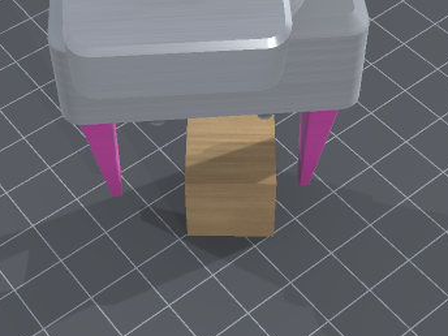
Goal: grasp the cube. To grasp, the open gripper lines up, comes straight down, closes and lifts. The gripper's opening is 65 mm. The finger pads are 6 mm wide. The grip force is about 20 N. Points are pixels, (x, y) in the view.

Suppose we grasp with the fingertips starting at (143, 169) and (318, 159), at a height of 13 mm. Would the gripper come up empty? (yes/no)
no
